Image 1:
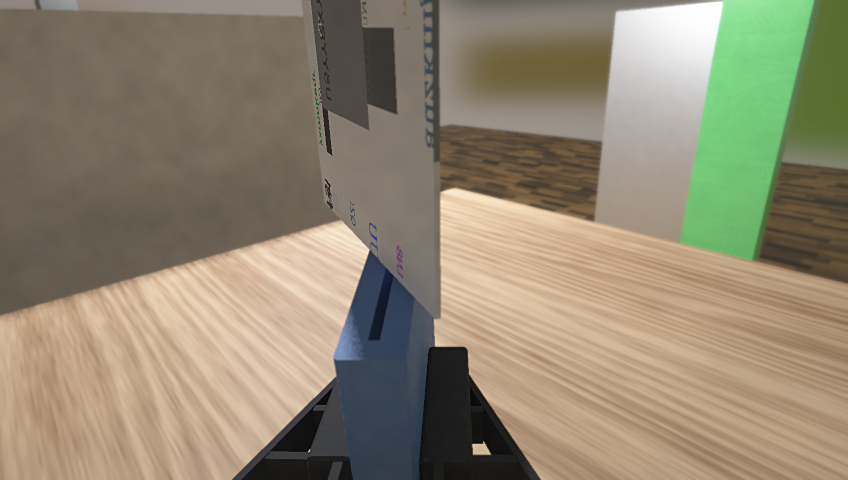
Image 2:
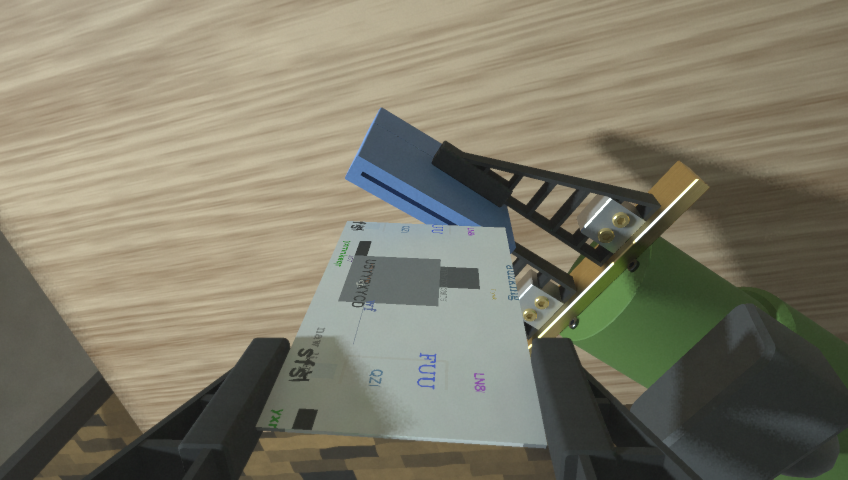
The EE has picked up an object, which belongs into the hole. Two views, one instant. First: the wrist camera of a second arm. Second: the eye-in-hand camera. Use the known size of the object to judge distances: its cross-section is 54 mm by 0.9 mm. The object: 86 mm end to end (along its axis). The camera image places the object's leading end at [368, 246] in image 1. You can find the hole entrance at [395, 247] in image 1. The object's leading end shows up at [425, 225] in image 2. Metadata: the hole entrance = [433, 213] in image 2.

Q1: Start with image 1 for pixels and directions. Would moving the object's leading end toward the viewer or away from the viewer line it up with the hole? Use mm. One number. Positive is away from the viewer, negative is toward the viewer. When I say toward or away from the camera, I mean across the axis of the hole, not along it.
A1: -0.8

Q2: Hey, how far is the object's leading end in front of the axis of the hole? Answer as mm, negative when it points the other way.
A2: -0.8

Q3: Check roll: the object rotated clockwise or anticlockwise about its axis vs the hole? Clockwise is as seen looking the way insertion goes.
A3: Anticlockwise

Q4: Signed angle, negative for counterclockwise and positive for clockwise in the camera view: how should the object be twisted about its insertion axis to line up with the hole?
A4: 30.3°

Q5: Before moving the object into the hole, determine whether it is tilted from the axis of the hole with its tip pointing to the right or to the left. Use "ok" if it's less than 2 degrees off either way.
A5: ok

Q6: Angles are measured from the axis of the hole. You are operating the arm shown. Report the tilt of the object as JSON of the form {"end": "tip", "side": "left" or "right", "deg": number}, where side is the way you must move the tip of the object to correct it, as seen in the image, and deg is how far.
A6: {"end": "tip", "side": "right", "deg": 1.5}

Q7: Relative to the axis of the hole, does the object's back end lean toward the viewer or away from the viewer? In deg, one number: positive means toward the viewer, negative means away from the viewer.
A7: -0.9

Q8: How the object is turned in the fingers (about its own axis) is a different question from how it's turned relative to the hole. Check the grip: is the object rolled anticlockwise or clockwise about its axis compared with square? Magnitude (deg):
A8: Clockwise, 3.7 degrees
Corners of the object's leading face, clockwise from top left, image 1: [326, 205], [330, 204], [436, 314], [430, 315]
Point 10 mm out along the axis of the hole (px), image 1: [391, 197]
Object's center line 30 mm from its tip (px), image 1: [355, 77]
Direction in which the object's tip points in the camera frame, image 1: [0.02, 0.91, 0.42]
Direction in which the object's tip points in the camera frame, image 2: [0.06, -0.48, 0.87]
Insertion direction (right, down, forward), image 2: [0.05, -0.51, 0.86]
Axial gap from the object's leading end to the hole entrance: 0.3 mm
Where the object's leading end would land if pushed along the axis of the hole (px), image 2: [425, 224]
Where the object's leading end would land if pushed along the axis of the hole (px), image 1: [368, 248]

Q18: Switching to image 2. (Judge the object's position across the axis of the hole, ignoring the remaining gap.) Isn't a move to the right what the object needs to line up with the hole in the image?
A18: Yes
